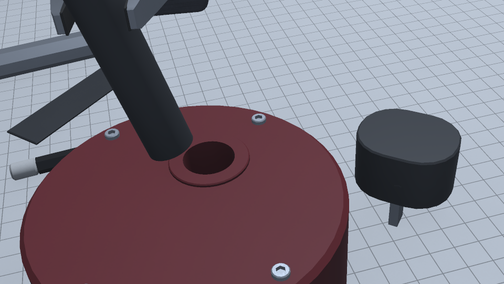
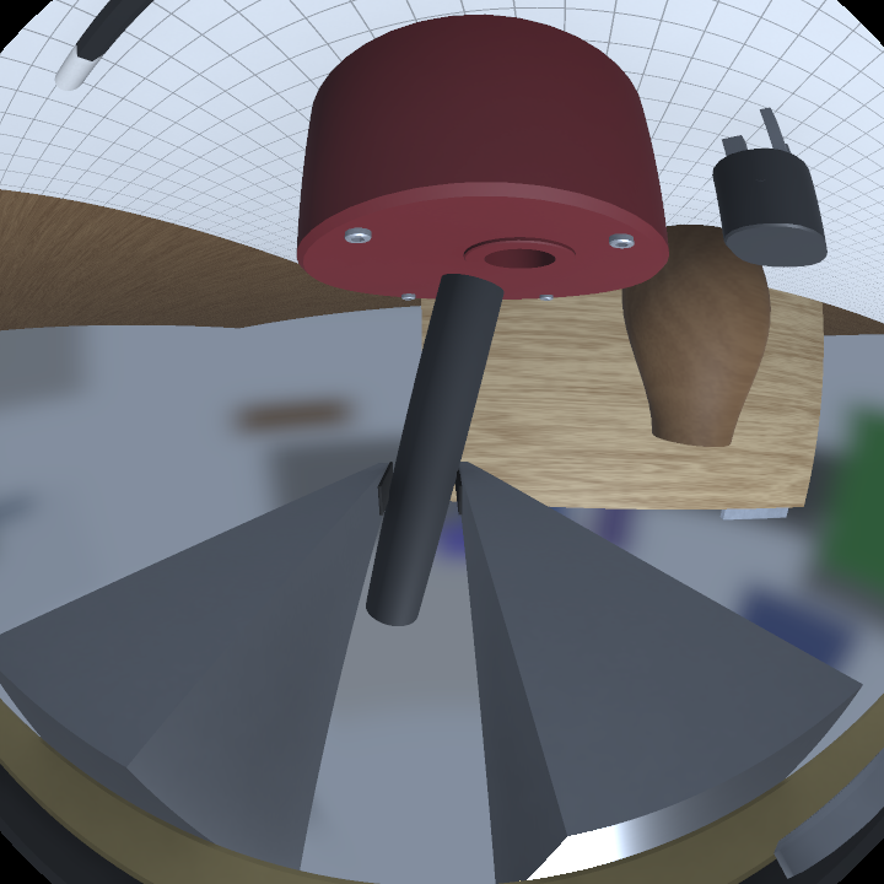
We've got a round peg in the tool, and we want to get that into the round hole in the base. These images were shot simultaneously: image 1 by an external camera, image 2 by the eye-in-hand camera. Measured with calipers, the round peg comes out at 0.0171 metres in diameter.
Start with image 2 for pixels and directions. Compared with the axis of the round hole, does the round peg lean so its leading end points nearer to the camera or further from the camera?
Further

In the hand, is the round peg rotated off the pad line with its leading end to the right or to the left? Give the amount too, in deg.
15 degrees right

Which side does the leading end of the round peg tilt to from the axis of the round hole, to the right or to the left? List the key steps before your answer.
Leading end at [472, 285]
50 mm back along its center line: [427, 464]
If it were straight, that would be at [473, 468]
The difference has a component of 44.5 px to the left
At about 3.61 px/mm, that's 44.5 / 3.61 = 12.3 mm
Its rear end leans asin(12.3 / 50) = 14° that way, so its leading end points to the right
Answer: Right
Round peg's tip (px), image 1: [170, 145]
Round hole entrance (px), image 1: [208, 157]
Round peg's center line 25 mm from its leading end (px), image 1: [141, 89]
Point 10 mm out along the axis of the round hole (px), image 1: [205, 135]
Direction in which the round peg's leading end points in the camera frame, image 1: [0.32, 0.76, 0.56]
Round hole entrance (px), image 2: [519, 259]
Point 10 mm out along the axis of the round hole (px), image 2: [520, 294]
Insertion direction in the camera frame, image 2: [-0.01, -0.98, -0.21]
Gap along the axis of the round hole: 7.5 mm
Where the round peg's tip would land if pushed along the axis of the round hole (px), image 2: [472, 258]
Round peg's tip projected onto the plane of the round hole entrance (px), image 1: [174, 161]
